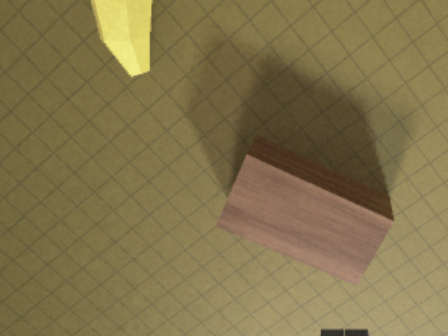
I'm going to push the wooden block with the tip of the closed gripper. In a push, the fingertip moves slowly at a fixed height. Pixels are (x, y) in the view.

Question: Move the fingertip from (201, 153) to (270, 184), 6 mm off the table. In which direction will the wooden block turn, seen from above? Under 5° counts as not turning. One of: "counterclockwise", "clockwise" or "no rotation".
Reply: no rotation
